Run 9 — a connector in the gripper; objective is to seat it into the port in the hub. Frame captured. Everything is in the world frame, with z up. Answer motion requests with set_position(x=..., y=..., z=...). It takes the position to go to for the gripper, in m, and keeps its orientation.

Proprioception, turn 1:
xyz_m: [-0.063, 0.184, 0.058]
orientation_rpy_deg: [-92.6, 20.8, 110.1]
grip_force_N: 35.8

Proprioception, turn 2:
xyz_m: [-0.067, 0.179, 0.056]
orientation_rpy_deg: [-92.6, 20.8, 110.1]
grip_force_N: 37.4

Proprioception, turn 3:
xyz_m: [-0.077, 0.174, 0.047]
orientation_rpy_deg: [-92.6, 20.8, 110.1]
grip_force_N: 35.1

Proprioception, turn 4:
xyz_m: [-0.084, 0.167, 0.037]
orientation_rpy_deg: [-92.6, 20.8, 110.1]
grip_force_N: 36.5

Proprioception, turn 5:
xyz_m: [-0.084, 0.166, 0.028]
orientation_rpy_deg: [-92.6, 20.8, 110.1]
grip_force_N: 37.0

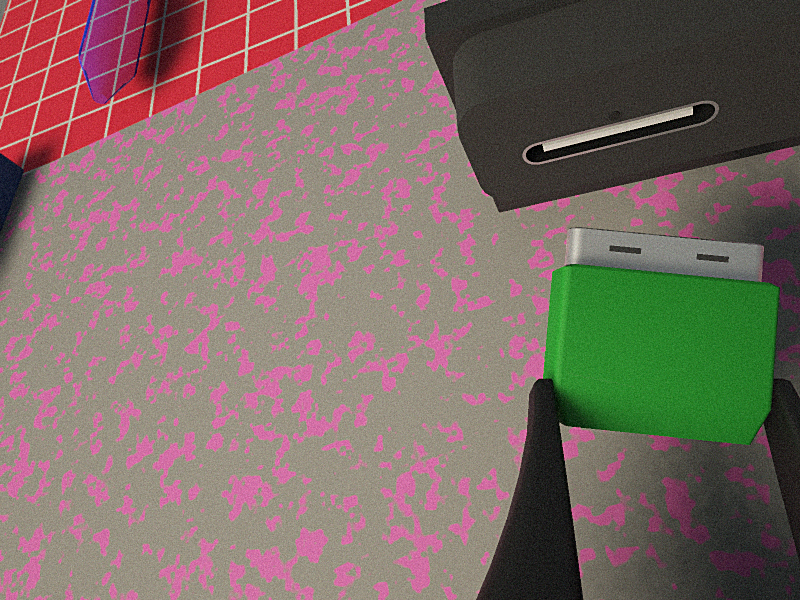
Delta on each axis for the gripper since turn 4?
[0.000, -0.001, -0.009]
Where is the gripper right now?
[-0.084, 0.166, 0.028]
